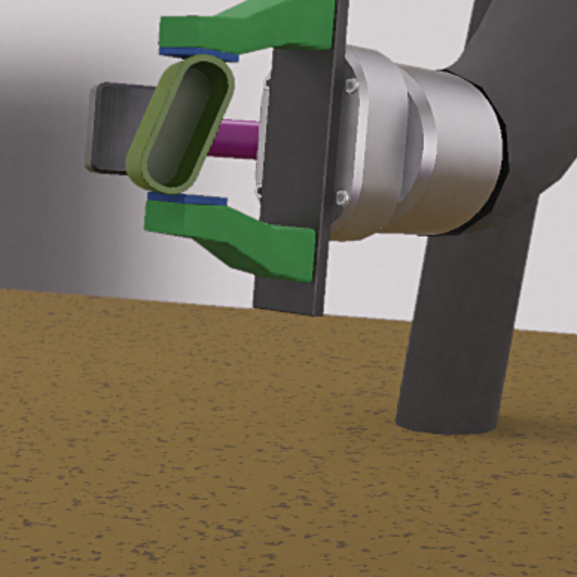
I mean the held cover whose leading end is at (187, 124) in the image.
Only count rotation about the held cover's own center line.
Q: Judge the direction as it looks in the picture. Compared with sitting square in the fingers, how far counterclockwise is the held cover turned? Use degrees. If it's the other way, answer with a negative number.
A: -19

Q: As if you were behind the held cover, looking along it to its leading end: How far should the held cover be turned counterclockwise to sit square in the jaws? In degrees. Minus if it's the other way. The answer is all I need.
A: -19

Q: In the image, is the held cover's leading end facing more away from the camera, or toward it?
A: toward

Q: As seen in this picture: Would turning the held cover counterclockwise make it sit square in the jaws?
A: yes
